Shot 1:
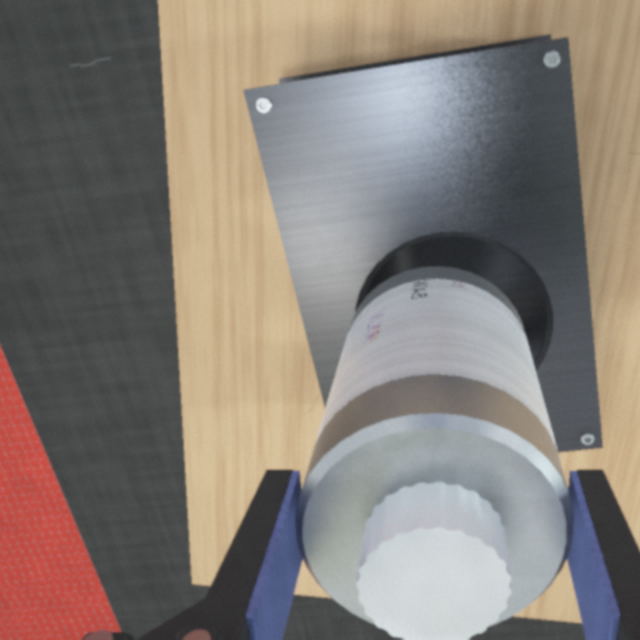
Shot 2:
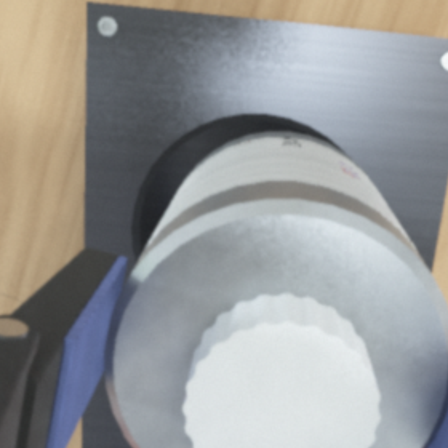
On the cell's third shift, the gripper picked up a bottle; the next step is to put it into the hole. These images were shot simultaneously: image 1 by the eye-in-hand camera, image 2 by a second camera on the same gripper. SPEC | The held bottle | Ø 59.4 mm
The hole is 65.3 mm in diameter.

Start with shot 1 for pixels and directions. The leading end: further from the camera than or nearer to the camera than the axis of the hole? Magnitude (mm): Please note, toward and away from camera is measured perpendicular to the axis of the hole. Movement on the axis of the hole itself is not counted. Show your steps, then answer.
Shot 1: leading end at [436, 346], hole at [453, 325]
Shot 2: leading end at [277, 241], hole at [254, 238]
Let g be the gap along the axis, d the offset away from shot 1's camera, and s the offset to the right in shot 1
s ≈ -5.3 mm
In shot 1 it looks 7.1 mm out along the axis: 0.46 g + 0.89 d + 0.02 s = 7.1
In shot 2 it looks 1.2 mm out along the axis: 0.27 g - 0.91 d - 0.32 s = 1.2
Solving: g = 9.3 mm, d = 3.3 mm
Answer: 3.3 mm further

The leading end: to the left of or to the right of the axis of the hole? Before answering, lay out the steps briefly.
Leading end at [436, 346], hole at [453, 325]
Gap along the axis ≈ 9.3 mm
Pushed straight in, it lands at [437, 333]
Its miss has a component of 15.3 px to the left
Scale that way ≈ 2.86 px/mm
Offset = 15.3 / 2.86 = 5.3 mm
Answer: Left

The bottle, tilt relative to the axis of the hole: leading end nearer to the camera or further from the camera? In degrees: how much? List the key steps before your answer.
If it were straight, the bottle would be seen about 29° from end-on
It's seen about 29° from end-on
Its tail end leans 29 - 29 = 0°
Answer: 0°

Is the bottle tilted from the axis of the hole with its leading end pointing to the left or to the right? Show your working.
Leading end at [436, 346]
50 mm back along its center line: [435, 440]
If it were straight, that would be at [428, 441]
The difference has a component of 6.7 px to the right
At about 3.85 px/mm, that's 6.7 / 3.85 = 1.7 mm
Its tail end leans asin(1.7 / 50) = 2° that way, so its leading end points to the left
Answer: Left
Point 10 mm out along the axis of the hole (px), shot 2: [255, 248]
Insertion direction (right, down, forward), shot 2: [-0.04, -0.33, 0.94]
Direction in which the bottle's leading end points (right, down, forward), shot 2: [0.00, -0.33, 0.94]
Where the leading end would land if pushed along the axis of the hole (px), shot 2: [276, 232]

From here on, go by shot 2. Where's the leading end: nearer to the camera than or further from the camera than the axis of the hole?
Nearer

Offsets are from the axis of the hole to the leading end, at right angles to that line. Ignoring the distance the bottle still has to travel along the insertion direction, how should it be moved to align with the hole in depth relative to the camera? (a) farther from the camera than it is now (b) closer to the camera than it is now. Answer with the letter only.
a
